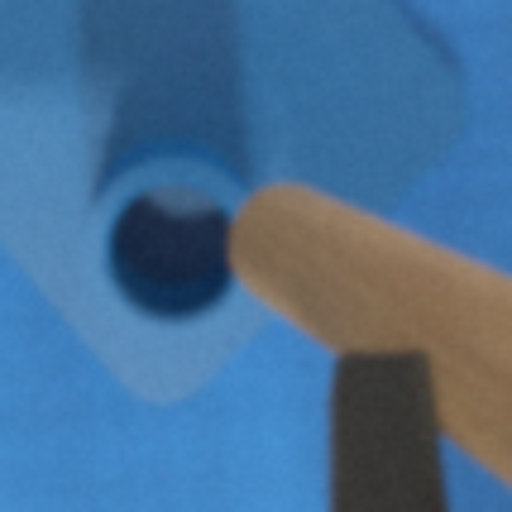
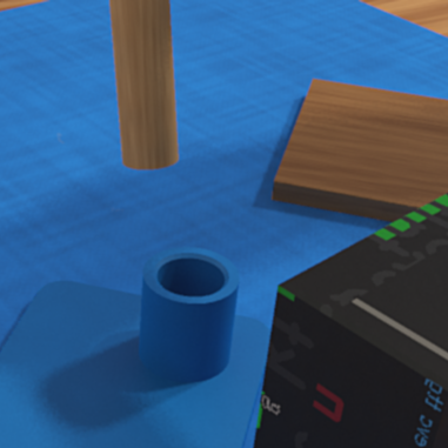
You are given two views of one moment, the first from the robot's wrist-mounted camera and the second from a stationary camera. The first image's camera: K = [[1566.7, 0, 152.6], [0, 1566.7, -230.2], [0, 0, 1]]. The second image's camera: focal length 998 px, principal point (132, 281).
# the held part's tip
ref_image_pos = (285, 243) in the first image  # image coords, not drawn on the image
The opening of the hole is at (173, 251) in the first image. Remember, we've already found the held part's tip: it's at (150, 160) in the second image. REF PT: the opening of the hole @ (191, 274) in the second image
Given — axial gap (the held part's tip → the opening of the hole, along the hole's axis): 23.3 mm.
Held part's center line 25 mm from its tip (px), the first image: (371, 293)
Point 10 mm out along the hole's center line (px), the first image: (174, 267)
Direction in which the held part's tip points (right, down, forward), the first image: [-0.20, 0.13, 0.97]
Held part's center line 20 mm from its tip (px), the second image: (143, 62)
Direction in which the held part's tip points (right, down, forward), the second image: [0.07, 0.89, 0.44]
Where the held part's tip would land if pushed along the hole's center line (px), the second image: (145, 255)
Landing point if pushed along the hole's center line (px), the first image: (268, 207)
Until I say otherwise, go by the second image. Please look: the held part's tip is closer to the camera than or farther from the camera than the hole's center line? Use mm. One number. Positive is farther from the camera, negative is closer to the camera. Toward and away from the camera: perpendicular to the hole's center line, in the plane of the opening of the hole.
+5.9
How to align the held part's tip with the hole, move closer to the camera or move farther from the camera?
Closer
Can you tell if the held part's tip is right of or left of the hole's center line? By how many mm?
10.0 mm left
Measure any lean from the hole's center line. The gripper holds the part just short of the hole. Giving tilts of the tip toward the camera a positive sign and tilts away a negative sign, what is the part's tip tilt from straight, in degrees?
+9°
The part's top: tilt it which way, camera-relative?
Toward the camera.
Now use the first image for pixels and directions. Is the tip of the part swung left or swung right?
It's swung left.
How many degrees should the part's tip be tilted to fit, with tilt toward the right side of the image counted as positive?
12°
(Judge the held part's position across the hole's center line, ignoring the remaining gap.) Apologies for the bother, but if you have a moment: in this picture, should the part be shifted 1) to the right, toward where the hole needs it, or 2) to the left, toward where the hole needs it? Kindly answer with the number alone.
2
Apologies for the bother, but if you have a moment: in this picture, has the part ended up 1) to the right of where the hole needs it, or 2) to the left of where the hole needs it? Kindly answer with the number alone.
1
